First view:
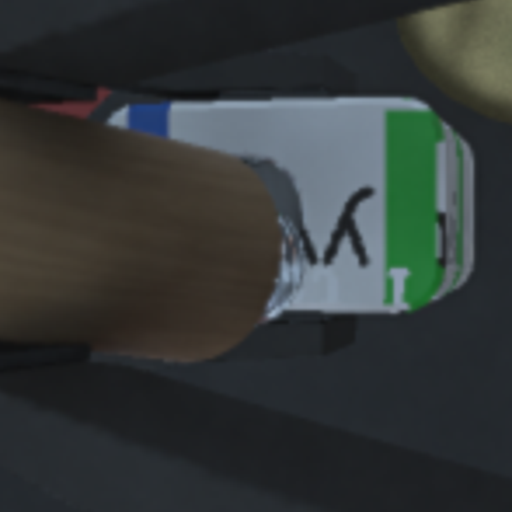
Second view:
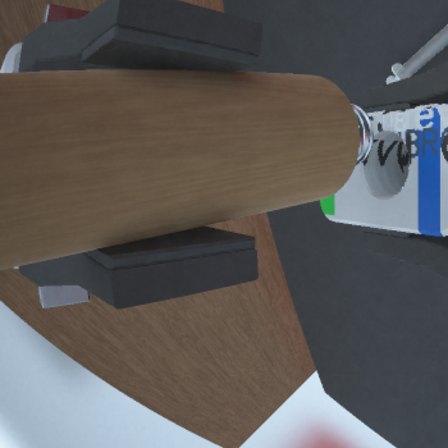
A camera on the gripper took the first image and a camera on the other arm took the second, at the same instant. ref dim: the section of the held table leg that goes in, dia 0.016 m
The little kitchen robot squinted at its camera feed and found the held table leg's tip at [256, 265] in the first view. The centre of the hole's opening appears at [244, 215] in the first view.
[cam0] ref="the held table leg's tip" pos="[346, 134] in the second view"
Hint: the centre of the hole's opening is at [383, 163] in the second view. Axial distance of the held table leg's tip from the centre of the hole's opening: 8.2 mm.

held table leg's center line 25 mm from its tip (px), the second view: [275, 140]

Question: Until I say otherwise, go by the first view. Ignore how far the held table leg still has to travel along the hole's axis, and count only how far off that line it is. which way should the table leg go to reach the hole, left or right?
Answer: left

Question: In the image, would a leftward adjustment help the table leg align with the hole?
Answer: Yes

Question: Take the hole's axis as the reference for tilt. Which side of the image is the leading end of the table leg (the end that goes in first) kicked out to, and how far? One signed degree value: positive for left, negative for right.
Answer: -18°

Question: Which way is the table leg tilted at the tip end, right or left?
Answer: Right

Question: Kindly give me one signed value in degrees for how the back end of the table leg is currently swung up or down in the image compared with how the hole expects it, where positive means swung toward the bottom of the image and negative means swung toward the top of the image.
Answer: -7°

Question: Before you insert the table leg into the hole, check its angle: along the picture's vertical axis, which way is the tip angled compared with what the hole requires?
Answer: Down
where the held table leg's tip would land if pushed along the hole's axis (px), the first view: [271, 264]
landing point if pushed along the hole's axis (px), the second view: [372, 136]
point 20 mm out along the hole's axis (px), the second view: [315, 162]

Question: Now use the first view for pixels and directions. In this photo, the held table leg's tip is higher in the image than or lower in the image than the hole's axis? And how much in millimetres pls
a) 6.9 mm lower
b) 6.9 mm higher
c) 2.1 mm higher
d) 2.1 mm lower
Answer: a
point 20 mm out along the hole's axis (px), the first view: [203, 212]

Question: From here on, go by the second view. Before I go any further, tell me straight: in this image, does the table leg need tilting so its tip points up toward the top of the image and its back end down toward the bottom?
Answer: No

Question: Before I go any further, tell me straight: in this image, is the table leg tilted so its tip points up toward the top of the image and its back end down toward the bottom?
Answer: Yes

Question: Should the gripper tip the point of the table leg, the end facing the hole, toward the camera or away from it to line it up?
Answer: Toward the camera
